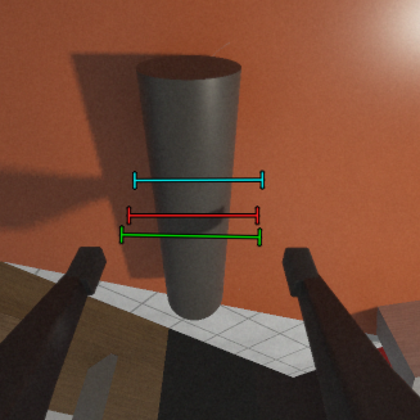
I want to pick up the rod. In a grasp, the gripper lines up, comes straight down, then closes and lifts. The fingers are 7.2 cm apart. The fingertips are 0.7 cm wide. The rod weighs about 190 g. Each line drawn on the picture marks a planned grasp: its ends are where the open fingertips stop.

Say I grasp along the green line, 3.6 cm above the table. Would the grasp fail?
Yes.
